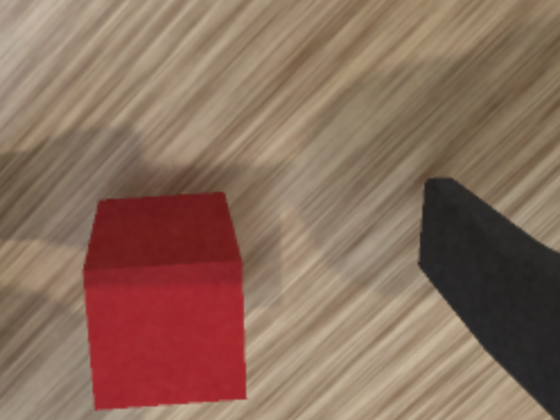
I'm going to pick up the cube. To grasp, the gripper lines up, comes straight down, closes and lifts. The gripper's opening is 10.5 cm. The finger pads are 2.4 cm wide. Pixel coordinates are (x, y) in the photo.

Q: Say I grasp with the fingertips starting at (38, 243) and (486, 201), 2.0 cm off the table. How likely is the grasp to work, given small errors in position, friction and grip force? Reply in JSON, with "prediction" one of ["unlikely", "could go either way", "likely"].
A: {"prediction": "could go either way"}
